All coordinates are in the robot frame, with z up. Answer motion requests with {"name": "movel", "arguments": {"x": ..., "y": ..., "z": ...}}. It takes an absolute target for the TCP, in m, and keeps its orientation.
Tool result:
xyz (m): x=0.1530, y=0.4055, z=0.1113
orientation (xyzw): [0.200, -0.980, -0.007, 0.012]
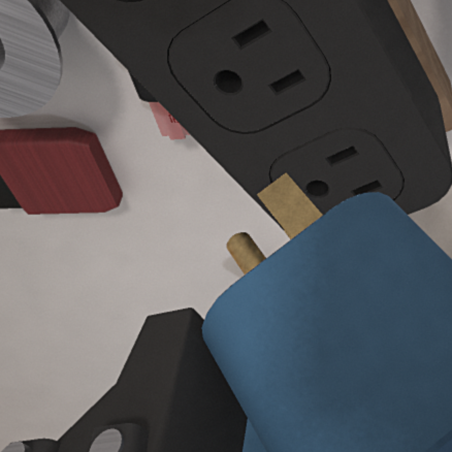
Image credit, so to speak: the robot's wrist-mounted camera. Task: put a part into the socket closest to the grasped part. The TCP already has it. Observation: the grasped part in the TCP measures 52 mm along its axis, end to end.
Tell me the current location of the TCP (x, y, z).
x=0.1530, y=0.4055, z=0.1113
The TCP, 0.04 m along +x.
{"name": "movel", "arguments": {"x": 0.1930, "y": 0.4055, "z": 0.1113}}
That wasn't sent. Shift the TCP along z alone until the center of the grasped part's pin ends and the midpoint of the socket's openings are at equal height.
{"name": "movel", "arguments": {"x": 0.1530, "y": 0.4055, "z": 0.0764}}
